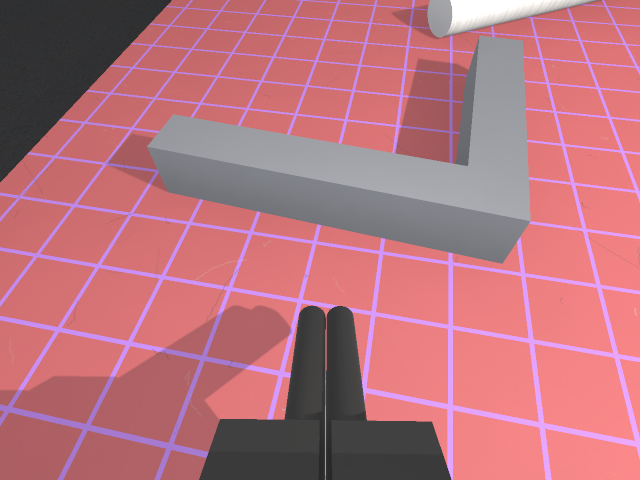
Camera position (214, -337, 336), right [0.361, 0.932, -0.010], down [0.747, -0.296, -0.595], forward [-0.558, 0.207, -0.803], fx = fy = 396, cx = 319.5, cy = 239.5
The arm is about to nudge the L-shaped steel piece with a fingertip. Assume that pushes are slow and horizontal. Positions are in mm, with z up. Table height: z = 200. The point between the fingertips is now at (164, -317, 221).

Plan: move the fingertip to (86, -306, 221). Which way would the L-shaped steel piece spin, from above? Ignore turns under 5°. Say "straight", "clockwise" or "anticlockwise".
clockwise
